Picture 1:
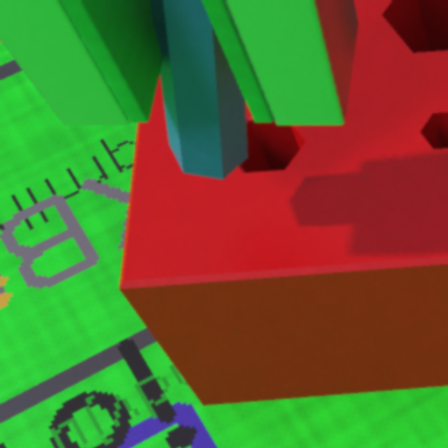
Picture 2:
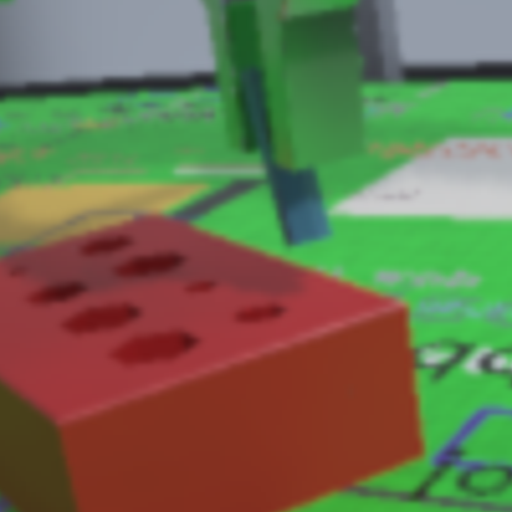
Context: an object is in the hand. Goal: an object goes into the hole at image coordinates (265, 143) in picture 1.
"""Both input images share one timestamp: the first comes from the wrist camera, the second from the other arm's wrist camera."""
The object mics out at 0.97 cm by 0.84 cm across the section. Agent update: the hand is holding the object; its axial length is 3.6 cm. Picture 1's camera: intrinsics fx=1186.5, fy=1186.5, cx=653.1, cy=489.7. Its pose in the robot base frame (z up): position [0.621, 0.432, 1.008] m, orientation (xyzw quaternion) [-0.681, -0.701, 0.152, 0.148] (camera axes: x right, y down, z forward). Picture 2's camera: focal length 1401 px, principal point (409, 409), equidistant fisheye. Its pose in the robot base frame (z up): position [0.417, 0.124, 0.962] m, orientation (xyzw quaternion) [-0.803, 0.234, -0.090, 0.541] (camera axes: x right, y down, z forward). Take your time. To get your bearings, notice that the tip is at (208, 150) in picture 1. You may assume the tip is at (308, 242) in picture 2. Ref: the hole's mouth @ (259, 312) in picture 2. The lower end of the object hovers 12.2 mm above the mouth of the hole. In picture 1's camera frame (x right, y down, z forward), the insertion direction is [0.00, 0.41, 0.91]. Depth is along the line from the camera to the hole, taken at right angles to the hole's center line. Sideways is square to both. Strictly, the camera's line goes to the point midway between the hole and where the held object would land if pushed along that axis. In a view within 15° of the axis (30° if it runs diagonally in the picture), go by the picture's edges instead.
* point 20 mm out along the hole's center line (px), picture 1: (219, 37)
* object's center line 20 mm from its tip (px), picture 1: (198, 36)
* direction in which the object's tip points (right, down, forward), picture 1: [-0.27, 0.41, 0.87]
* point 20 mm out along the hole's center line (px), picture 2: (244, 216)
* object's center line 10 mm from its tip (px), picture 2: (296, 193)
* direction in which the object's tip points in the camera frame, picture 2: [0.25, 0.95, 0.17]
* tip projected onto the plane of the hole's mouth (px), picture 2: (317, 300)
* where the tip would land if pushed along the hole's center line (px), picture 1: (238, 209)
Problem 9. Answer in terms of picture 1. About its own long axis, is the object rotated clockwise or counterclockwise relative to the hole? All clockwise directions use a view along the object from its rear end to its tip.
clockwise
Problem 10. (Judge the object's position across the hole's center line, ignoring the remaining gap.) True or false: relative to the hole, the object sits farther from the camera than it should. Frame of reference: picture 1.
False
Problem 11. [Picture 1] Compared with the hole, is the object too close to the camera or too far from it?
Too close
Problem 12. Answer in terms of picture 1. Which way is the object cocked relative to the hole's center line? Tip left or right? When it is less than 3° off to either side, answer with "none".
left
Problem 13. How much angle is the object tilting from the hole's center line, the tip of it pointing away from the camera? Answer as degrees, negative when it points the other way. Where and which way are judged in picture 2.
-14.2
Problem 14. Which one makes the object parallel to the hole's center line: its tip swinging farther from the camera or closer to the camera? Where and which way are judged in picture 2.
farther
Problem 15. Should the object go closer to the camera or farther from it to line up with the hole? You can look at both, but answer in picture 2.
Closer
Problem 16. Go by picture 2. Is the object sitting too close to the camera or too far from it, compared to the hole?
Too far
